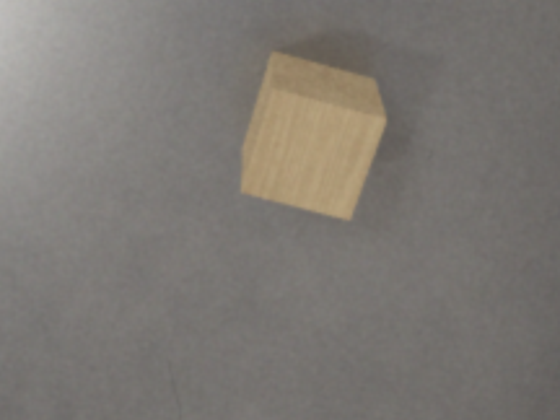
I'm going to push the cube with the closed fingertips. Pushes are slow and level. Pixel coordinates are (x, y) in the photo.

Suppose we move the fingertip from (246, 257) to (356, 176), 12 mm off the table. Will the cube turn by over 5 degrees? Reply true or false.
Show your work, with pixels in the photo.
In the photo, it goes mostly right.
The center of mass is at (310, 133). Projected to the push's height, it's at (309, 127).
The push's line passes below the center of mass.
Pushing right, below the center of mass, turns it counterclockwise.
Answer: true
